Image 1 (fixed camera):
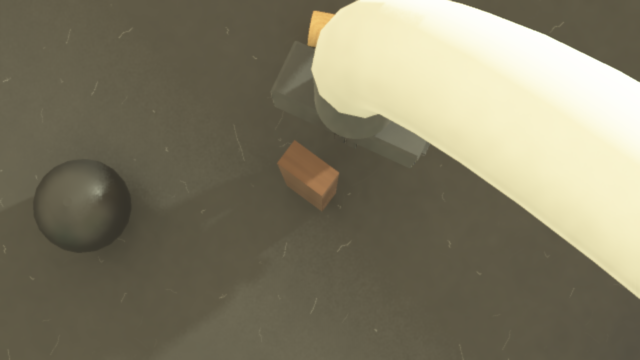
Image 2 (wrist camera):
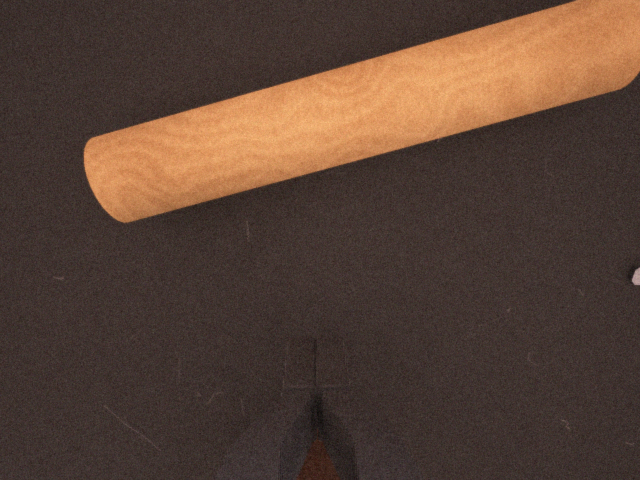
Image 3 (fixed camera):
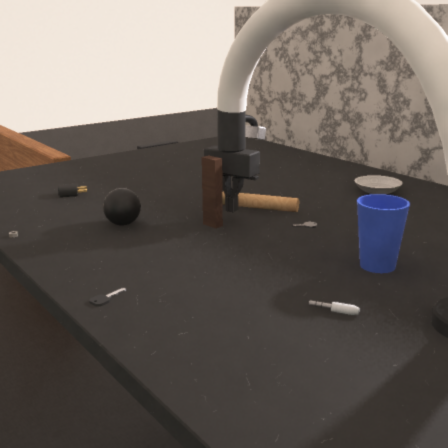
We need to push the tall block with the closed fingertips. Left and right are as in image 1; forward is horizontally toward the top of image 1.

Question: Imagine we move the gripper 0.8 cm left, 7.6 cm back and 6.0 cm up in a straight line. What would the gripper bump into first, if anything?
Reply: The tall block
